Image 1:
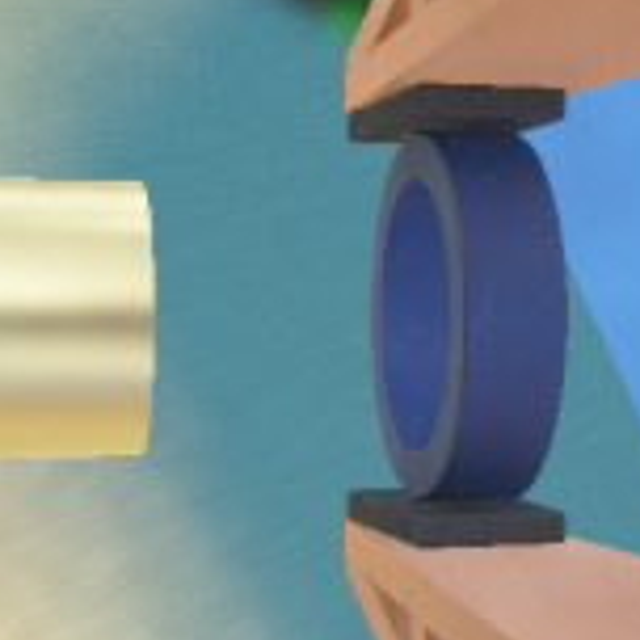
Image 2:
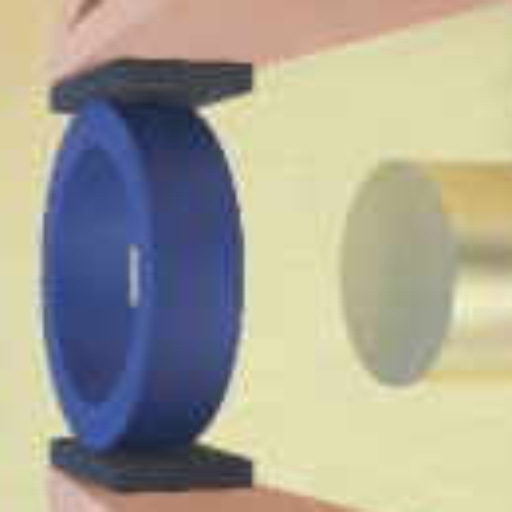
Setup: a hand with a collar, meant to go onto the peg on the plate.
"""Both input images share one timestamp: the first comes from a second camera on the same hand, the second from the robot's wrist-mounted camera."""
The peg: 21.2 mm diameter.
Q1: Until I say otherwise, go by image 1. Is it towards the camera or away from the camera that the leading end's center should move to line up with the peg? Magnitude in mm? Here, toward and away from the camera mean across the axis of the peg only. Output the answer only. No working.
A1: 0 mm
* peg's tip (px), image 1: (140, 318)
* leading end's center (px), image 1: (412, 315)
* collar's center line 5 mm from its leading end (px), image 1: (471, 315)
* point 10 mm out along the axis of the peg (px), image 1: (267, 318)
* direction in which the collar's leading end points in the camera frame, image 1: [-0.97, 0.00, -0.24]
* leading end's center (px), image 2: (175, 275)
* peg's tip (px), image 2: (393, 273)
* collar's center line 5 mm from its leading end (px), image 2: (121, 275)
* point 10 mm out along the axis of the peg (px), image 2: (295, 273)
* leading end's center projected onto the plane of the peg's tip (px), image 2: (395, 275)
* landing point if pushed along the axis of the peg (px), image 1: (140, 315)
